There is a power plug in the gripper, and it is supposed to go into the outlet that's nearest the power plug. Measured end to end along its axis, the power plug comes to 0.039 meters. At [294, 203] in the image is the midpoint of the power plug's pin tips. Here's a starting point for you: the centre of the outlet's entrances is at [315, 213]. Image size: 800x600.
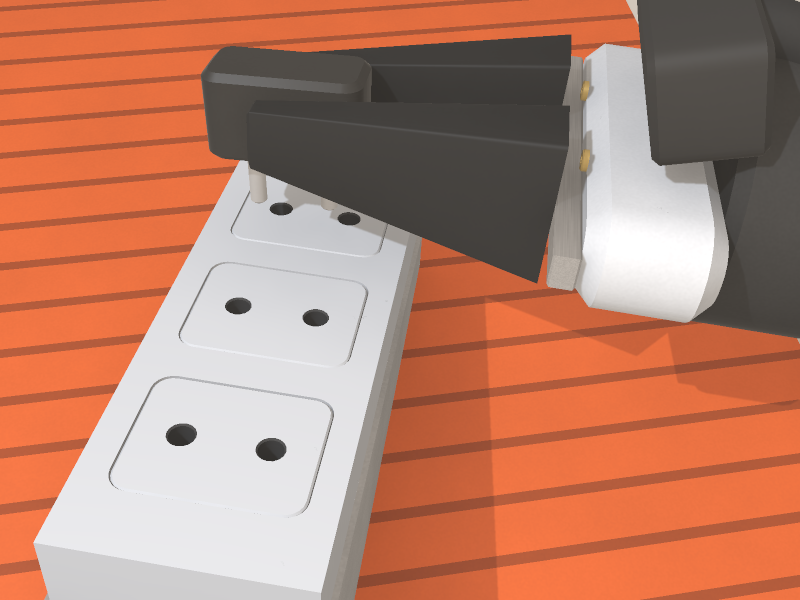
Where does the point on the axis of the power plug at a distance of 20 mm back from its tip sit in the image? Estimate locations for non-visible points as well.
[290, 135]

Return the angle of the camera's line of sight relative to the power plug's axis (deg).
58

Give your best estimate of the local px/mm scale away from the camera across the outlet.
2.1

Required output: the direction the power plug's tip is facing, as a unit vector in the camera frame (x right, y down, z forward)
[-0.02, 0.79, 0.62]

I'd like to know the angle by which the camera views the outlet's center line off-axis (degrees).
55

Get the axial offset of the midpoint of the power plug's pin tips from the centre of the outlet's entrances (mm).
7.0

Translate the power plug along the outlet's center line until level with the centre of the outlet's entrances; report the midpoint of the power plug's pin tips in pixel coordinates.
[294, 225]

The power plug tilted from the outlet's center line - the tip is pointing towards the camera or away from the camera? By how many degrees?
2° towards

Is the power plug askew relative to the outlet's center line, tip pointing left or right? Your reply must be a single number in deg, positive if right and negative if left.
3

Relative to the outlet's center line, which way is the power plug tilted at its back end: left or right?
left

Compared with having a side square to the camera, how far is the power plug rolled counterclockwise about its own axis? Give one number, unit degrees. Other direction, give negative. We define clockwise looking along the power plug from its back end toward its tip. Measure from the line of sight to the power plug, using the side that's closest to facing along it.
-15

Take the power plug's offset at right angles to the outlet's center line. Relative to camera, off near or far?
Near

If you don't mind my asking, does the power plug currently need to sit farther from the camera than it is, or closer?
farther

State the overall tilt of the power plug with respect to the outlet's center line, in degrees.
3
